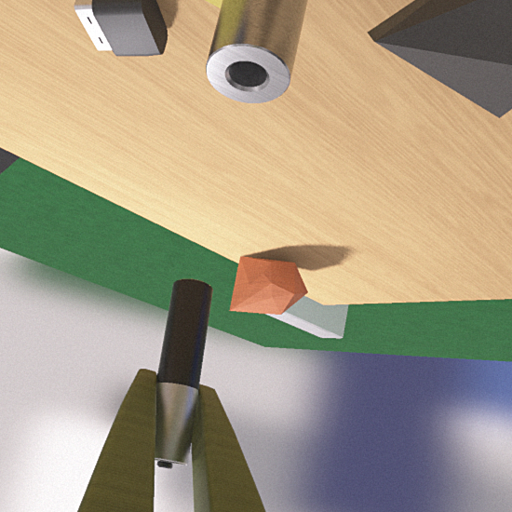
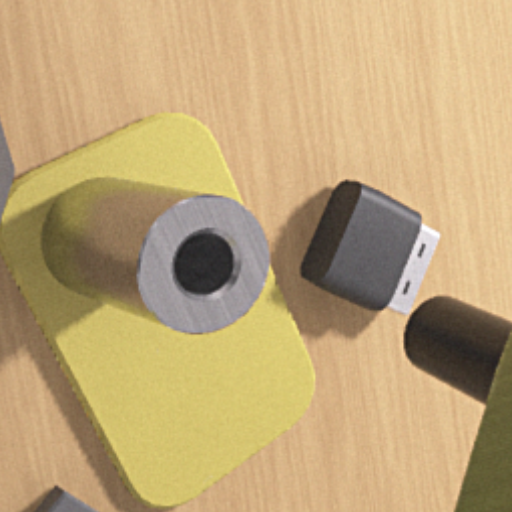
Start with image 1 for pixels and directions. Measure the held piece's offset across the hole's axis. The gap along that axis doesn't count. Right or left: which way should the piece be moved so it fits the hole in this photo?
right
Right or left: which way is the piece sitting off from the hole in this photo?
left
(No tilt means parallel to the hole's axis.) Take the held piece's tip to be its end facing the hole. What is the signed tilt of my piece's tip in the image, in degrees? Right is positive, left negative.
-4°
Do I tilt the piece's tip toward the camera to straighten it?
Yes.
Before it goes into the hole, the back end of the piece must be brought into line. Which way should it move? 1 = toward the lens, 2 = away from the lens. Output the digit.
2
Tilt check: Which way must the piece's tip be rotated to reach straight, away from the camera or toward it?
The tip must be rotated 8° toward the camera.
